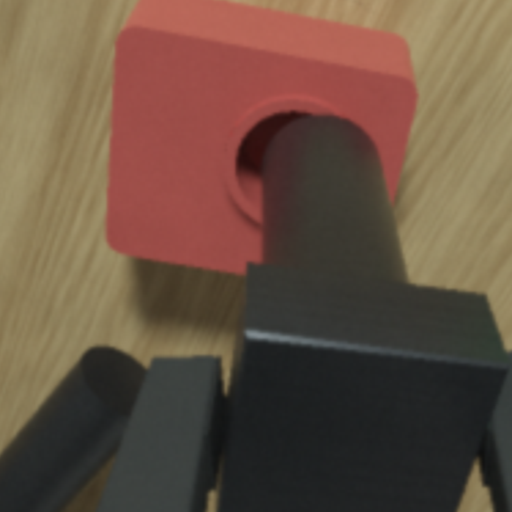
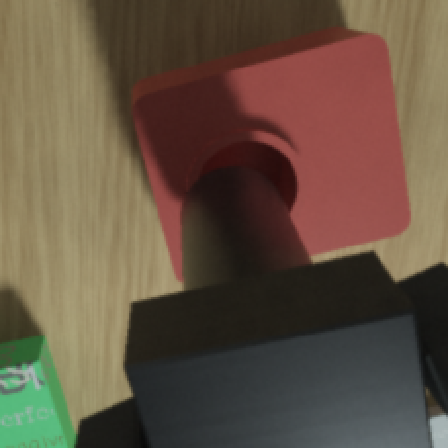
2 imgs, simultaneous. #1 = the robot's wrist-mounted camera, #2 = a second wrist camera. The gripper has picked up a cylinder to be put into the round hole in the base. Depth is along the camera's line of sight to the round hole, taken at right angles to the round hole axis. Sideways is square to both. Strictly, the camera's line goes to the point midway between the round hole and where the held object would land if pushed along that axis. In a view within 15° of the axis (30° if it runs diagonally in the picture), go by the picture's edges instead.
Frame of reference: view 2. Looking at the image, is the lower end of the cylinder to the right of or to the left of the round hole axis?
Left
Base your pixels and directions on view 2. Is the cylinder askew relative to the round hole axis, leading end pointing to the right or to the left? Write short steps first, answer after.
Leading end at (231, 216)
50 mm back along its center line: (255, 310)
If it were straight, that would be at (271, 305)
The difference has a component of 17.0 px to the left
At about 5.69 px/mm, that's 17.0 / 5.69 = 3.0 mm
Its back end leans asin(3.0 / 50) = 3° that way, so its leading end points to the right
=> Right
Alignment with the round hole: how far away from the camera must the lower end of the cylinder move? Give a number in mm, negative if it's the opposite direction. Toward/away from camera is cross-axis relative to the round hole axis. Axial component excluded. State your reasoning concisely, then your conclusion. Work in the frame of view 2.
View 2: leading end at (231, 216), round hole at (246, 190)
View 1: leading end at (321, 172), round hole at (294, 168)
Let g be the gap along the axis, d the offset away from view 2's camera, and s the offset to the right in view 2
s ≈ -6.1 mm
In view 2 it looks 3.6 mm out along the axis: 0.32 g + 0.94 d + 0.05 s = 3.6
In view 1 it looks 0.3 mm out along the axis: 0.41 g - 0.9 d + 0.13 s = 0.3
Solving: g = 6.7 mm, d = 1.9 mm
=> -1.9
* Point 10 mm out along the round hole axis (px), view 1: (292, 188)
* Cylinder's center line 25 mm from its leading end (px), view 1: (328, 228)
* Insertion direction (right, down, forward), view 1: [0.00, -0.59, 0.80]
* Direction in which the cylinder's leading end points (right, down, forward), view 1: [-0.06, -0.60, 0.80]
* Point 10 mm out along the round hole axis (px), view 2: (253, 202)
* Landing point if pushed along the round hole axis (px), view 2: (228, 207)
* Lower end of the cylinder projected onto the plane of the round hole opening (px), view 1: (322, 159)
